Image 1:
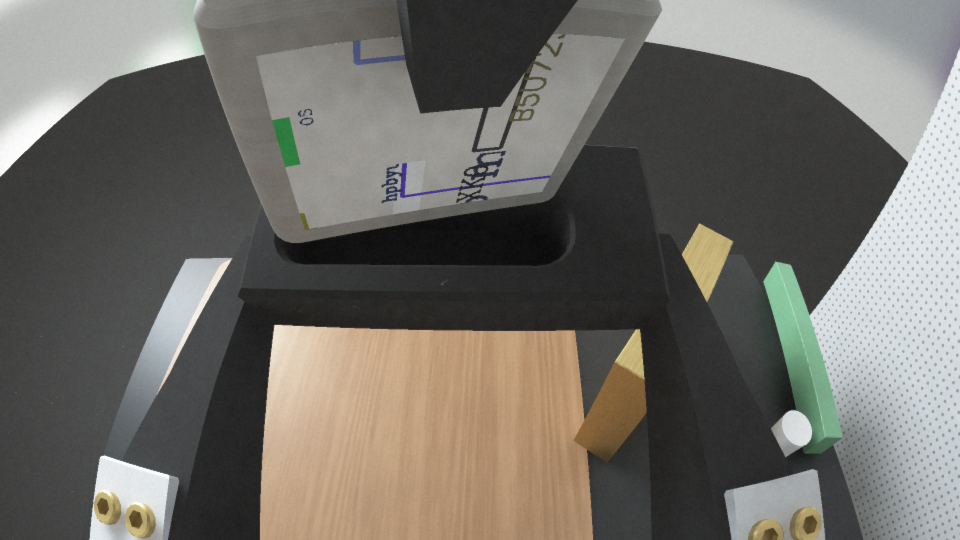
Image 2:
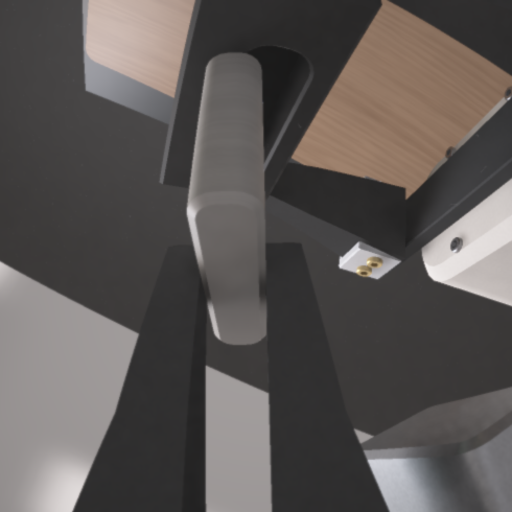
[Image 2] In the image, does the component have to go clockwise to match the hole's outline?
Yes.
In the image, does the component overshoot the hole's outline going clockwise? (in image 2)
No.
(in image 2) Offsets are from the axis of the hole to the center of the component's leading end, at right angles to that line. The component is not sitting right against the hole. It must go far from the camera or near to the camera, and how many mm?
Far from the camera, by 1.0 mm.
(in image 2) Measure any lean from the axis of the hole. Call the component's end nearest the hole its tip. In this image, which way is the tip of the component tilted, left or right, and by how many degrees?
Left, 2 degrees
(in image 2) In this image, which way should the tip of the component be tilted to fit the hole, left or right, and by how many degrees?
Right, 2 degrees
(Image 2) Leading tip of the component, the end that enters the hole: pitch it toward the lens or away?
Toward the lens
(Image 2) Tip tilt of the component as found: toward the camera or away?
As found, the tip is tilted 11° away from the camera.
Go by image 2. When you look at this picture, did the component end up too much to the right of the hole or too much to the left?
left
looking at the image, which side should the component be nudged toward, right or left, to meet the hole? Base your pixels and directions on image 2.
right
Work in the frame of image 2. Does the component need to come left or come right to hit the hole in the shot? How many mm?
Right, 2.8 mm
